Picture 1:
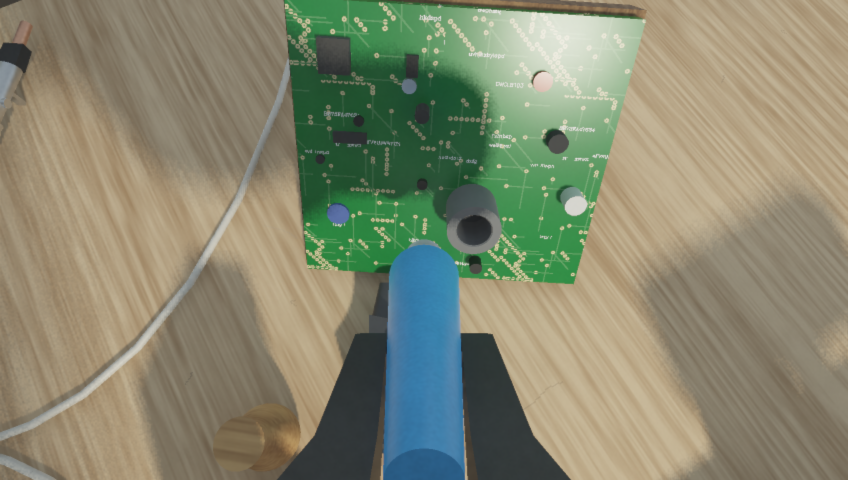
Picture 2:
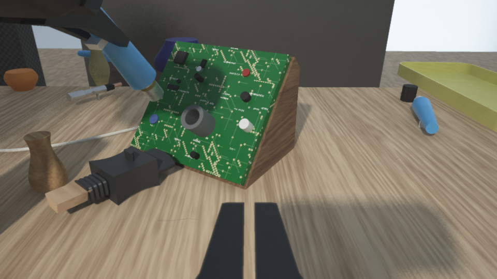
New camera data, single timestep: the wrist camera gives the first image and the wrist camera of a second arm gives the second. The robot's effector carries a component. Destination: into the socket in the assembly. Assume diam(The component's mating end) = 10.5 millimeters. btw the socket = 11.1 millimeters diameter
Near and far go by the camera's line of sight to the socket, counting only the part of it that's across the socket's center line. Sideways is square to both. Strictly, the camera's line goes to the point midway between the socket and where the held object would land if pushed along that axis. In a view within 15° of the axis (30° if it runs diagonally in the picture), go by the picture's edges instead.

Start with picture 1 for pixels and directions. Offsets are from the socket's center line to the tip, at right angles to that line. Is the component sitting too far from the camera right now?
No
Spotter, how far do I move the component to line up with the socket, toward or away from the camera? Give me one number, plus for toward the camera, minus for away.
-4.8 mm
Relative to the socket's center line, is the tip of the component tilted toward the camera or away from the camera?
Away
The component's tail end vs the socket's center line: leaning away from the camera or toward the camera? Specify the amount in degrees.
Toward, 14°
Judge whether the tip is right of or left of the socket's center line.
Left
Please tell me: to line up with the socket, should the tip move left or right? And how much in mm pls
Right, 15.1 mm
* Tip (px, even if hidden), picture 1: (424, 256)
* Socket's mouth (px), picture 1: (474, 231)
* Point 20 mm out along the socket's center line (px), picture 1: (478, 267)
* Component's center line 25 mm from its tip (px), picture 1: (424, 293)
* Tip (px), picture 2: (156, 95)
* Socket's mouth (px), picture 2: (191, 116)
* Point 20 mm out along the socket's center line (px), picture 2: (173, 104)
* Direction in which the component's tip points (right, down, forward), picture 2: [0.29, 0.53, 0.79]
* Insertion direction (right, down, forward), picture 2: [0.40, 0.32, 0.86]
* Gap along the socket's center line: 20.5 mm
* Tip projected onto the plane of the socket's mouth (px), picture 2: (175, 108)
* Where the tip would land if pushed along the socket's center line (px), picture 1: (425, 220)
